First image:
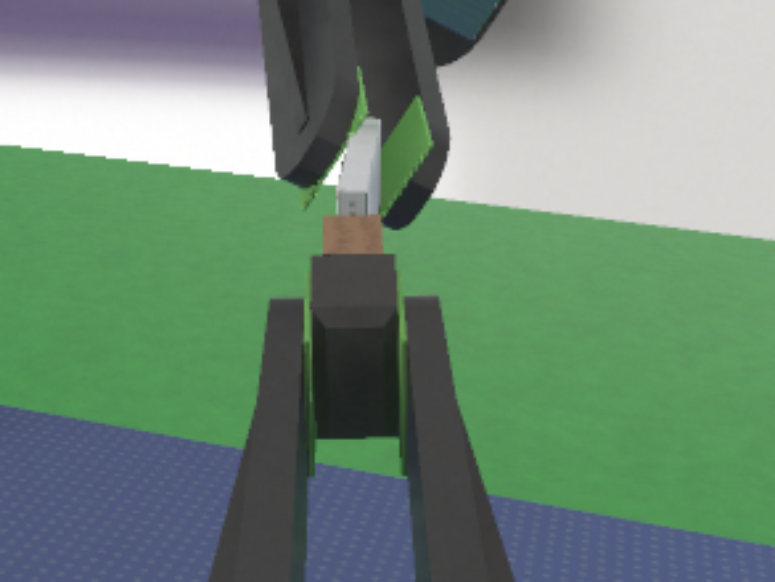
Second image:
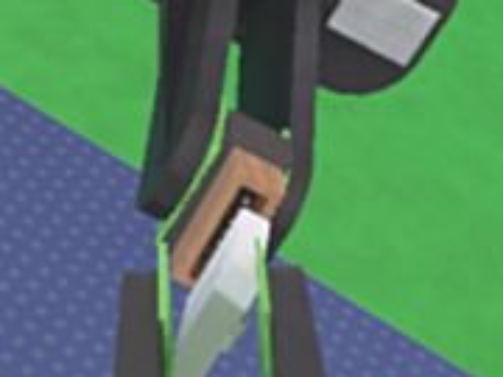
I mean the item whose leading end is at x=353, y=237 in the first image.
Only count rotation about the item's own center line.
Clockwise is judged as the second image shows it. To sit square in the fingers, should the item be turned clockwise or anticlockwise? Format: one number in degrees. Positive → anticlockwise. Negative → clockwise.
+31.7
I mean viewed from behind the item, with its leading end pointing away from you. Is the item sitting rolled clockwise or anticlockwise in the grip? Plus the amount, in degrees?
Clockwise, 31.7 degrees
